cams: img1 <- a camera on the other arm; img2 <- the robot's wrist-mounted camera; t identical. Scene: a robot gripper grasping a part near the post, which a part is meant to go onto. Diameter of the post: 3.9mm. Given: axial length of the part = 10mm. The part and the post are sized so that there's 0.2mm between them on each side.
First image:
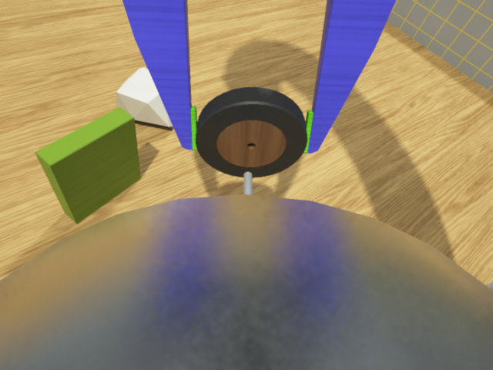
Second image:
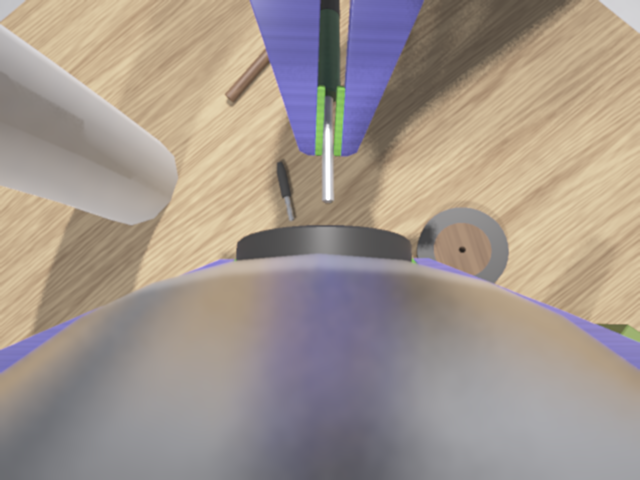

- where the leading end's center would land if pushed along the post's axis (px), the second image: x=323, y=201
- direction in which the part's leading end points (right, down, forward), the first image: [0.00, 0.83, -0.56]
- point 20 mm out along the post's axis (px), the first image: x=247, y=141
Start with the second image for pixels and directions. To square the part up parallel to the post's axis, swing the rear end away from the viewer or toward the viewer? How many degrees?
0 deg
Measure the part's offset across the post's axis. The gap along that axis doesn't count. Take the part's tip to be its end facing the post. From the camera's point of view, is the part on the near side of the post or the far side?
The near side.
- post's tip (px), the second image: x=328, y=203
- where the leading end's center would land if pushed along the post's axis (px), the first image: x=251, y=169
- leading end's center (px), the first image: x=251, y=146
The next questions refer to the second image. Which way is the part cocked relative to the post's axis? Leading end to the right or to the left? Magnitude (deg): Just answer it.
0 deg
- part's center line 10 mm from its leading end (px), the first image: x=251, y=131
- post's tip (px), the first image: x=248, y=173
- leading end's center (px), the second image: x=323, y=245
